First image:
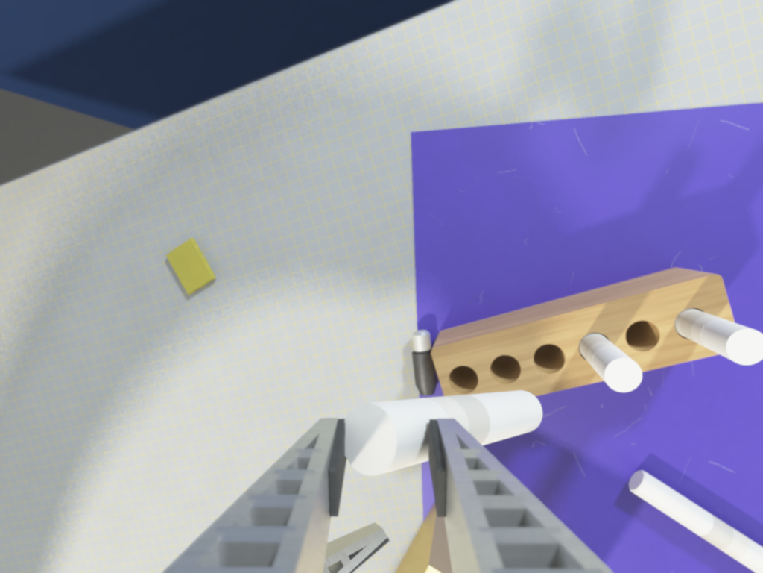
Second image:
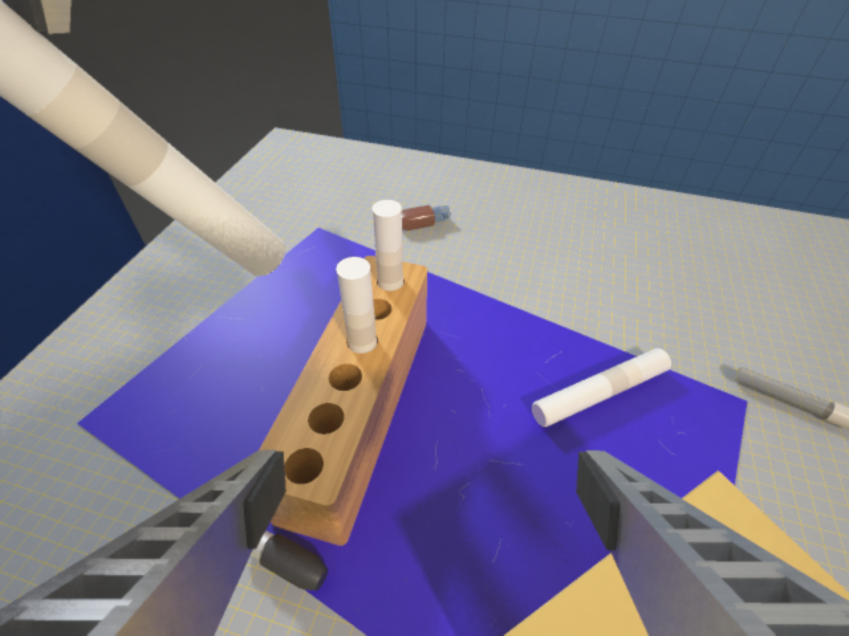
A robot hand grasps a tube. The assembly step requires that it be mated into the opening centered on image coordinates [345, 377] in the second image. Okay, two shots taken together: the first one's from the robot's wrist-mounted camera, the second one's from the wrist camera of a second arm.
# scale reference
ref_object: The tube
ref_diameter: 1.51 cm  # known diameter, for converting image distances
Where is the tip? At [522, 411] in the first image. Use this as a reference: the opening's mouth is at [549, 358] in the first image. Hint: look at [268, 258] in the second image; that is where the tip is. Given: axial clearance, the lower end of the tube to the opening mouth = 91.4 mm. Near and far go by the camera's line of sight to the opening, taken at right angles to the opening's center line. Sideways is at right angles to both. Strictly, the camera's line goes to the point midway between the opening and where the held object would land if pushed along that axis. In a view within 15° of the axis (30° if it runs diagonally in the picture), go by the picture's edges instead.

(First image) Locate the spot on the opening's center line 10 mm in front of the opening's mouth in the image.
[552, 363]
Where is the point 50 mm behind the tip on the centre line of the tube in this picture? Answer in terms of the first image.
[460, 422]
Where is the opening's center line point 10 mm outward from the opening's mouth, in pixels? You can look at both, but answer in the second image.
[343, 364]
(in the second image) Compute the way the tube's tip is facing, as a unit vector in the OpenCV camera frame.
[0.41, 0.42, 0.81]
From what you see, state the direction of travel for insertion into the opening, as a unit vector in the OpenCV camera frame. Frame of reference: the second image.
[-0.02, 0.68, 0.74]
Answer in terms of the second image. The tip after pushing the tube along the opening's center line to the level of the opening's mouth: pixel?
[311, 406]
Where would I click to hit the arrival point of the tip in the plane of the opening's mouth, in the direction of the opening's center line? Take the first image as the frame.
[508, 352]
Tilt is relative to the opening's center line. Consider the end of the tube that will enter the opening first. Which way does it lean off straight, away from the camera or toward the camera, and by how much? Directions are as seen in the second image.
Away from the camera, 6.0°
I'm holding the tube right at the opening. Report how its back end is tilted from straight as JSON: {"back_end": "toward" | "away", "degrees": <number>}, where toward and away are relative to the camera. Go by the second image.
{"back_end": "toward", "degrees": 6.0}
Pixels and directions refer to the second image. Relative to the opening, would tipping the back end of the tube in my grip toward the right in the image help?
Yes
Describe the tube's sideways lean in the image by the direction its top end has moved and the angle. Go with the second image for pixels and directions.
Left, 28.4°
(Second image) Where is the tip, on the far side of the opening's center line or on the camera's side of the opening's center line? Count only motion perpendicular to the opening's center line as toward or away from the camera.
Camera's side
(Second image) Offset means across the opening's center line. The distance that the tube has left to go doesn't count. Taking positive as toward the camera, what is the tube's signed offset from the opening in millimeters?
+11.8 mm
